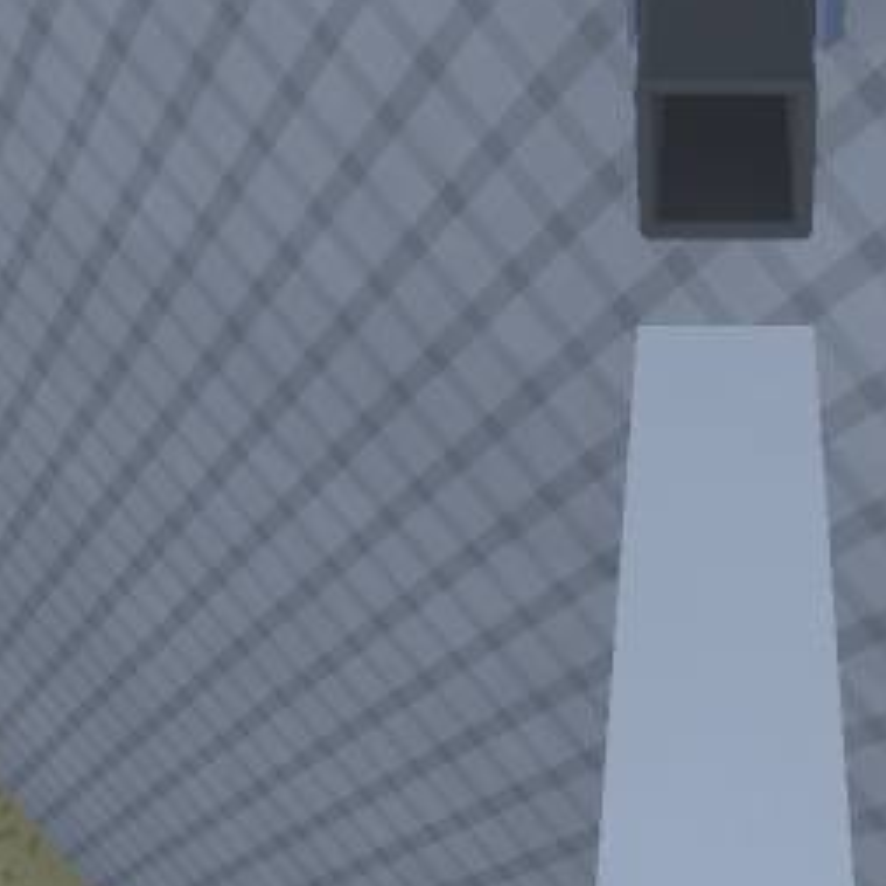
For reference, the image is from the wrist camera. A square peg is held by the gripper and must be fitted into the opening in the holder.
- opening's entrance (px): (726, 163)
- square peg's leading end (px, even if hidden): (725, 389)
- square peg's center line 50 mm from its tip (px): (725, 832)
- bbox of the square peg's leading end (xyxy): [649, 328, 801, 448]
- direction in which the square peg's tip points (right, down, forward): [0.00, -0.64, 0.76]
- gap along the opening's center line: 42.1 mm
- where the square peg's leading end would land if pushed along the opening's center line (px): (725, 163)
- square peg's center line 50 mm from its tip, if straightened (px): (725, 832)
